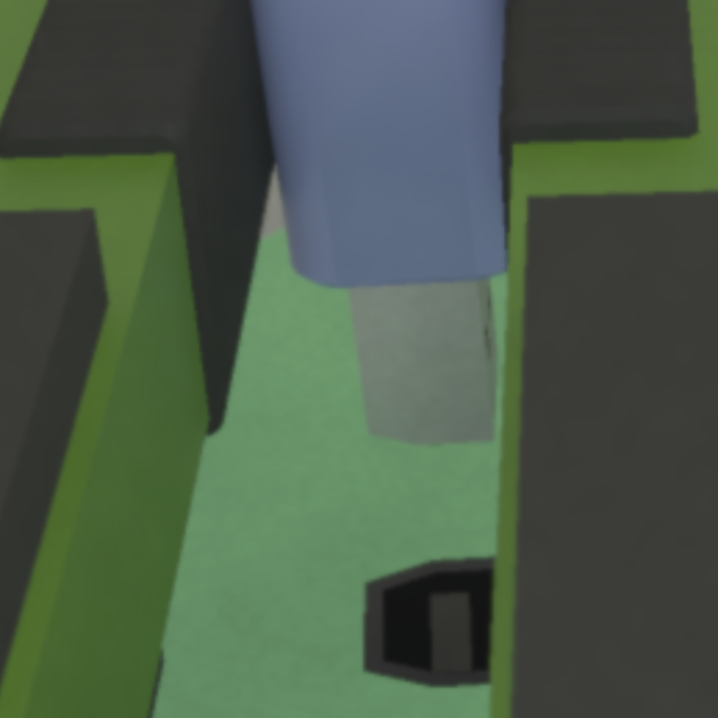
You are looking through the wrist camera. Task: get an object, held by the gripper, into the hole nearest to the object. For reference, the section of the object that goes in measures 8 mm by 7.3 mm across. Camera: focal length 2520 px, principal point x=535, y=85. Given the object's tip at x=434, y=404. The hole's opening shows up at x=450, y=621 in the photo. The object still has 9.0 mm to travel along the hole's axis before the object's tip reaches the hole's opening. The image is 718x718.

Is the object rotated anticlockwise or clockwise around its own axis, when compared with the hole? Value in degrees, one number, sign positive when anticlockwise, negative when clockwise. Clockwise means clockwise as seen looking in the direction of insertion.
-4
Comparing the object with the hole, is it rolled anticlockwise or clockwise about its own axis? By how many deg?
4° clockwise
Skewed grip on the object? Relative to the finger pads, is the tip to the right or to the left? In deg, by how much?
2° right
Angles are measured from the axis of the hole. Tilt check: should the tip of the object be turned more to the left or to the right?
left
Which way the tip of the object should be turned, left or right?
It should be turned to the left.
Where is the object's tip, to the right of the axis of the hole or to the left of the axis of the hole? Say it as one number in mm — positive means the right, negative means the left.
0
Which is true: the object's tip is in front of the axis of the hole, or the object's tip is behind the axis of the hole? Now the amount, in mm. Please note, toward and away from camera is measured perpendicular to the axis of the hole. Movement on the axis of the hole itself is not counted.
9 mm behind
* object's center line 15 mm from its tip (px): x=407, y=188
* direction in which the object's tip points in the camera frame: [0.08, 0.86, 0.51]
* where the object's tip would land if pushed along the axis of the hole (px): x=442, y=523
